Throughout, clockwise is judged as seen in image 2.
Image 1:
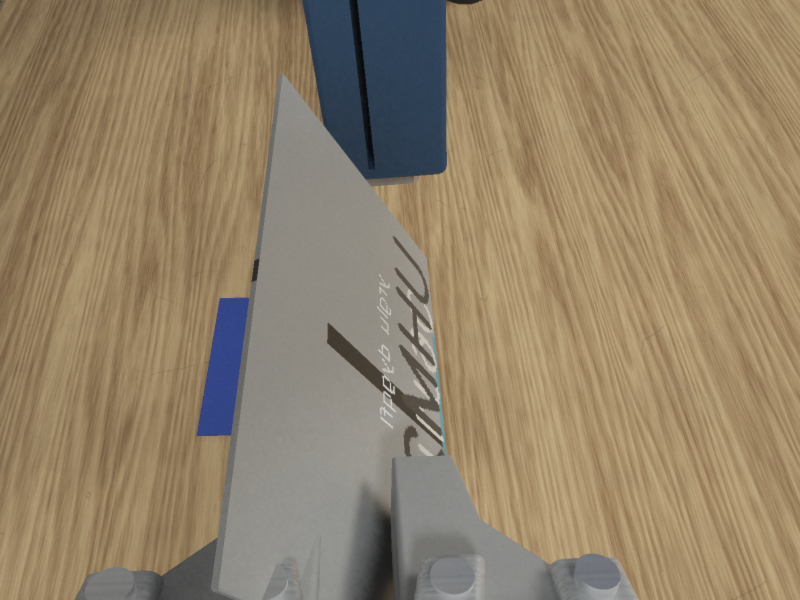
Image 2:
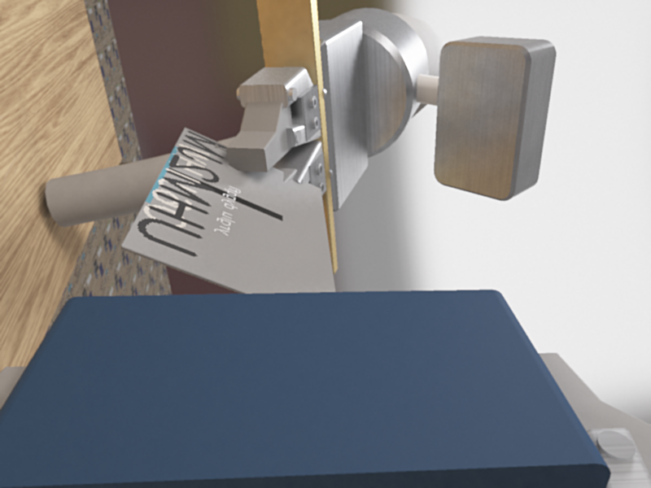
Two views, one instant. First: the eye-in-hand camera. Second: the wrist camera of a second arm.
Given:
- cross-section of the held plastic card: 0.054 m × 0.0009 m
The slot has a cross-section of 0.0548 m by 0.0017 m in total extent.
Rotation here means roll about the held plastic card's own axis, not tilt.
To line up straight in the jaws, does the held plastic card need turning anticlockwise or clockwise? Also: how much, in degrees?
31.8° anticlockwise
